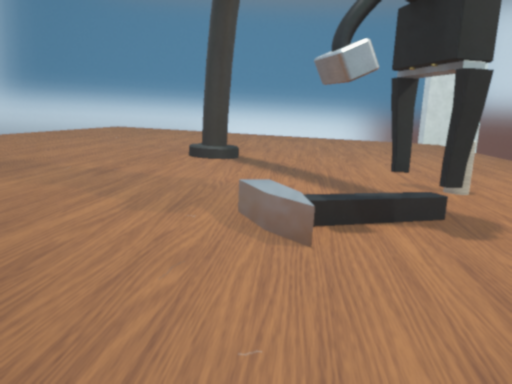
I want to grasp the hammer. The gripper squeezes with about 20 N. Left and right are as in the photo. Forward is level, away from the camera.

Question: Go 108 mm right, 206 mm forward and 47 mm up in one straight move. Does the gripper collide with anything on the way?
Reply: No.
